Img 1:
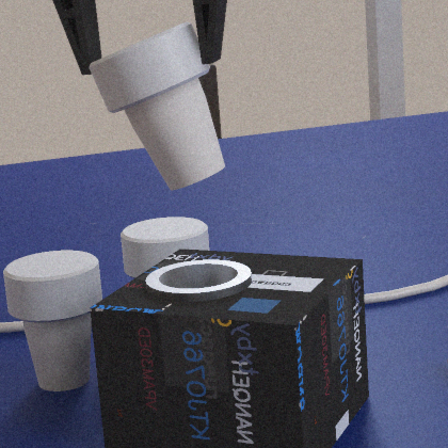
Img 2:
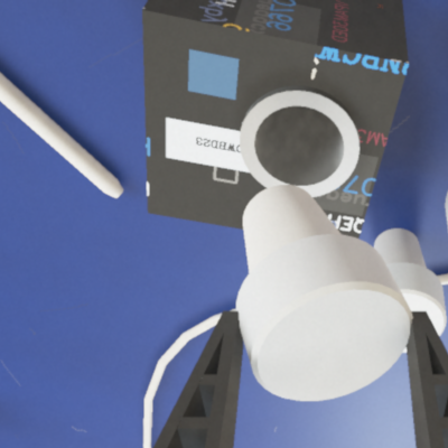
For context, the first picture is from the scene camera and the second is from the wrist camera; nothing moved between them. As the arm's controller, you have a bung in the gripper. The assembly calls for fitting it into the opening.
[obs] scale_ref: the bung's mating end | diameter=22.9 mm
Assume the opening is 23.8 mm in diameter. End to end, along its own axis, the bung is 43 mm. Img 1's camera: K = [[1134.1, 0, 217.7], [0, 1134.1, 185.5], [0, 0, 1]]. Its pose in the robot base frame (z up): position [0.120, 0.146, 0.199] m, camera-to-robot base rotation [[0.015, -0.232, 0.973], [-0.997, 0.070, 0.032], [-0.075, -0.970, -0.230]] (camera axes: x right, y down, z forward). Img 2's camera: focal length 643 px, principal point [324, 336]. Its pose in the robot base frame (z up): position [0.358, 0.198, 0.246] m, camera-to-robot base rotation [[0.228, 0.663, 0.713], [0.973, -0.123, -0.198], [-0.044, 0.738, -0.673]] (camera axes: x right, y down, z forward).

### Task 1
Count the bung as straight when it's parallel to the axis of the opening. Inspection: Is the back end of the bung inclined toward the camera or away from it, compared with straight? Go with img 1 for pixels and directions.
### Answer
The back end is inclined 5° away from the camera.
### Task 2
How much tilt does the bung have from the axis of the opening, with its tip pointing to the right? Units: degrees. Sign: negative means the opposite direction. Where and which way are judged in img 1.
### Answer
+19
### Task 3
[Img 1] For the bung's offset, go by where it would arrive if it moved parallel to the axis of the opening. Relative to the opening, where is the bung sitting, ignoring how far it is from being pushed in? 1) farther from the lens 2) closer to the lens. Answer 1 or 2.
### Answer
2
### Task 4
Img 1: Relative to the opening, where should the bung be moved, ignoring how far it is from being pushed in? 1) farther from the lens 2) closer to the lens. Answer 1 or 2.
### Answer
1
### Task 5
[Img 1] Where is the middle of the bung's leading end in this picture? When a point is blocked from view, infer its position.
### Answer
[197, 177]
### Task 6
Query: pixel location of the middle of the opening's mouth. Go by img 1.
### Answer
[198, 275]
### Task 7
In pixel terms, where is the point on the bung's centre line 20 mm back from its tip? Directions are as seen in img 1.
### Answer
[170, 115]
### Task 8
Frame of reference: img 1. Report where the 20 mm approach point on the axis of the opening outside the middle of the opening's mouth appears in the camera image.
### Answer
[193, 211]
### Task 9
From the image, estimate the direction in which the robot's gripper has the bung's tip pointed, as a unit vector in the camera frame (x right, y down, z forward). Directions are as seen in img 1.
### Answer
[0.39, 0.91, 0.14]
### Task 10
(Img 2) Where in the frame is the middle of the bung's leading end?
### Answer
[280, 217]
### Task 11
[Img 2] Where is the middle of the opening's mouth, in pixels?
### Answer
[299, 148]
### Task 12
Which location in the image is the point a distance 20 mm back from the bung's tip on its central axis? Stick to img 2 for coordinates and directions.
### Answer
[303, 272]
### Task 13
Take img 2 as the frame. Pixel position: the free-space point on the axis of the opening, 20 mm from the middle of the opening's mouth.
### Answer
[293, 192]
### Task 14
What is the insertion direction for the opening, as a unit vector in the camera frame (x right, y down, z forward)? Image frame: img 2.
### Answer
[0.04, -0.74, 0.67]
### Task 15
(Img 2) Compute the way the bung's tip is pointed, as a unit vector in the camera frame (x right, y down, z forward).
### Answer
[-0.29, -0.71, 0.65]
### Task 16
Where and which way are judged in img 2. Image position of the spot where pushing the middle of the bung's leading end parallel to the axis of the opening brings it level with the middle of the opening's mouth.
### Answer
[290, 146]
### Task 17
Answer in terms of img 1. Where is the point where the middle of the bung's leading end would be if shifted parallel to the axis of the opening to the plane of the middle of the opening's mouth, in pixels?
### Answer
[205, 276]
